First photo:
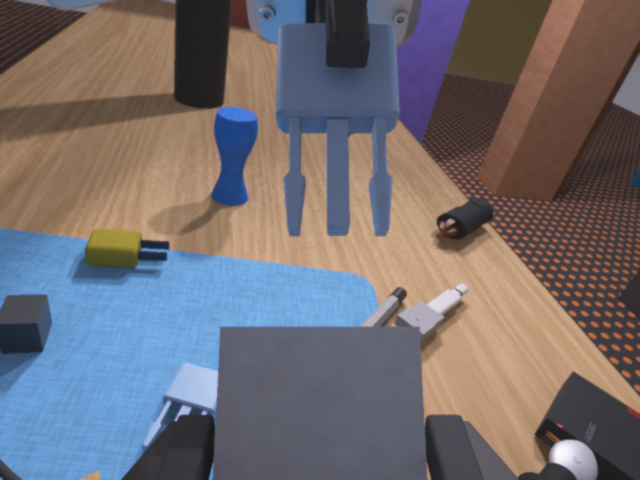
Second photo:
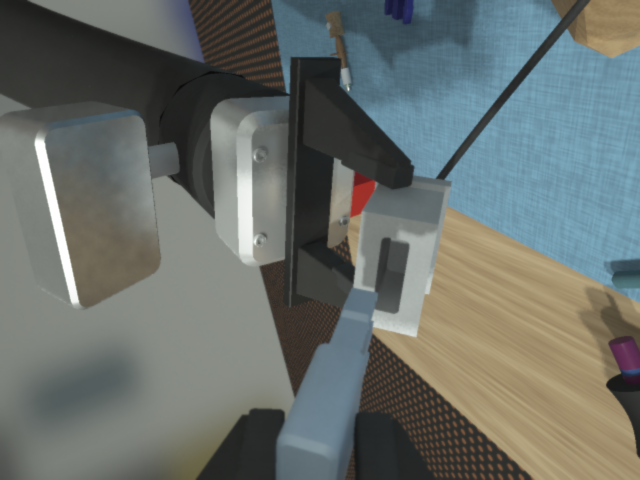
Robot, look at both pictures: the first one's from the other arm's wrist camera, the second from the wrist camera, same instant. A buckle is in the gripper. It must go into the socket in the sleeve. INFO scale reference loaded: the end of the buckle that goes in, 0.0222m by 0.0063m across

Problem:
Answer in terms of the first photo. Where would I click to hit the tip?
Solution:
(338, 232)
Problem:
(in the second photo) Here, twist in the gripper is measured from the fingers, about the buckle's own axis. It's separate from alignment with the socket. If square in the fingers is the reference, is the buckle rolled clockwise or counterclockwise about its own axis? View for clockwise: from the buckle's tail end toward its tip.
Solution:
Clockwise
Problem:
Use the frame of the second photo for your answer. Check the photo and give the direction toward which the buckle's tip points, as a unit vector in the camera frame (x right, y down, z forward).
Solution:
[0.27, -0.42, 0.87]
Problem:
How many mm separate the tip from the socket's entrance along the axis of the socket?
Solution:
19.0 mm
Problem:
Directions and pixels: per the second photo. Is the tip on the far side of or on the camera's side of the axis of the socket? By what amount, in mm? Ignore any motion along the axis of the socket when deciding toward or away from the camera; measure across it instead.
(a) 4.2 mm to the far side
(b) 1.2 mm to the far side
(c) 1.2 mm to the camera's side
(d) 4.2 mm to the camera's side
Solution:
a
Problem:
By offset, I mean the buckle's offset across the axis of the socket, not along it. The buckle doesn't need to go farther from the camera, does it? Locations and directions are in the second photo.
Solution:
No, it doesn't.
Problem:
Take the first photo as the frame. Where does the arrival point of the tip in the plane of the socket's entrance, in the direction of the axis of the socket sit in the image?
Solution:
(338, 327)
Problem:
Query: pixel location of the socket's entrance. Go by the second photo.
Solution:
(390, 277)
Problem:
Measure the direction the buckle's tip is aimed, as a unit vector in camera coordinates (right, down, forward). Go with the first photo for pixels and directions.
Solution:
[0.00, 0.97, -0.26]
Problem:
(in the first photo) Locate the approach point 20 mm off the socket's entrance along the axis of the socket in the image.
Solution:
(320, 231)
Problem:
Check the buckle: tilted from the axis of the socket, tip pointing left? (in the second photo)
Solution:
Yes
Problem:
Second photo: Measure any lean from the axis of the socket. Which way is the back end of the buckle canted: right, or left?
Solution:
It's canted right.
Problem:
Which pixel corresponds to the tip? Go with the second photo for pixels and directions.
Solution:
(360, 324)
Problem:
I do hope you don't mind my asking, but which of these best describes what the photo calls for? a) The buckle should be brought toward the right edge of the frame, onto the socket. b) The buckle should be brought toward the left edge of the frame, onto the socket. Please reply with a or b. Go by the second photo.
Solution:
a
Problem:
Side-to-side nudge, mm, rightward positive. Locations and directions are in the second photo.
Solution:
3.0 mm
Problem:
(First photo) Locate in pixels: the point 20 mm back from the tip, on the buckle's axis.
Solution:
(337, 142)
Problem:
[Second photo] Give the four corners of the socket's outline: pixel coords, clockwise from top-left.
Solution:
(381, 236), (410, 241), (398, 314), (371, 308)
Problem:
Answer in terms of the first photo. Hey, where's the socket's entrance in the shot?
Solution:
(320, 328)
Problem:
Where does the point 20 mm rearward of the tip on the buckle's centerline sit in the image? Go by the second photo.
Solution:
(341, 381)
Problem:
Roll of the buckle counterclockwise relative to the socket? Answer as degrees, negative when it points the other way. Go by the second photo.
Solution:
0
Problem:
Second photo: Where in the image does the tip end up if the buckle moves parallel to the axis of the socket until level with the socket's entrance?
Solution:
(375, 285)
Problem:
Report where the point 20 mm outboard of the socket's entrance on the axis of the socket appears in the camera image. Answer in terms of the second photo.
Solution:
(376, 318)
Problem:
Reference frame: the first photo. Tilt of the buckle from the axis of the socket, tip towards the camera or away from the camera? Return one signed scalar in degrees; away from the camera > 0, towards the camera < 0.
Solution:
-2
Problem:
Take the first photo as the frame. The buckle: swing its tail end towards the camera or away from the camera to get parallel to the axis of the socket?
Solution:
Towards
